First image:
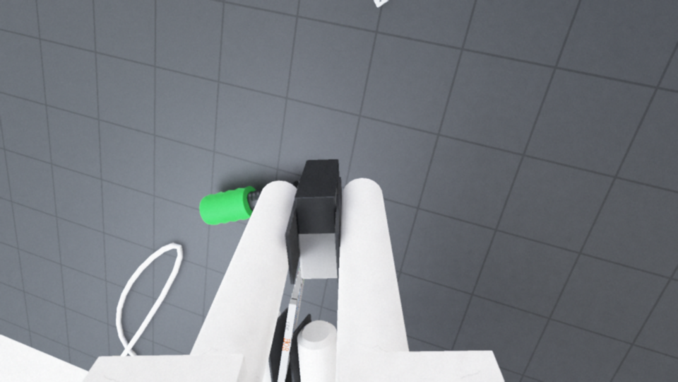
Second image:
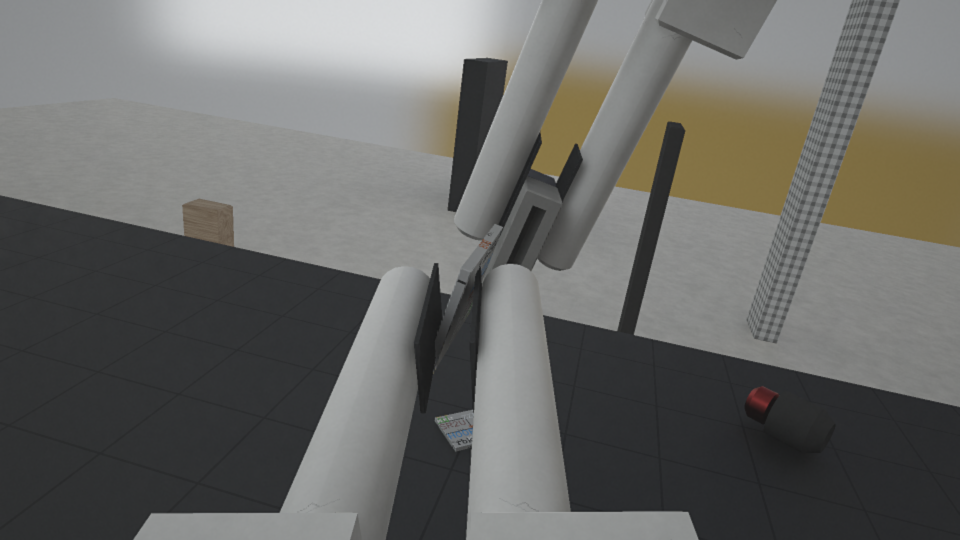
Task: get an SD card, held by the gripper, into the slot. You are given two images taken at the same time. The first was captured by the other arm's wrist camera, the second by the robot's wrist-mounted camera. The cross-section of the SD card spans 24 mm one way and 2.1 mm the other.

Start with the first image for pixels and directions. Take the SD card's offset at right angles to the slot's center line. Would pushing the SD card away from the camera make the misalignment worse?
Yes
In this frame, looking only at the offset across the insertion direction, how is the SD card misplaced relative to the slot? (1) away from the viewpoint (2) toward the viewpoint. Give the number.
1
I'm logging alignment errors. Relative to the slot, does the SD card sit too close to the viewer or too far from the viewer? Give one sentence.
It sits too far from the viewer.
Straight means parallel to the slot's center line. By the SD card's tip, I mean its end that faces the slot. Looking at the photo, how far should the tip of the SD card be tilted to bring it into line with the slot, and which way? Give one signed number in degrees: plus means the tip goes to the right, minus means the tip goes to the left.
-11.7°
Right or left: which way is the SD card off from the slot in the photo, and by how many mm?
Left, 8.6 mm
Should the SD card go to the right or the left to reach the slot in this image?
The right
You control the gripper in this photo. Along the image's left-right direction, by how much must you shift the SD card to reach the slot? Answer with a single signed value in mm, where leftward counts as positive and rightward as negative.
-8.6 mm
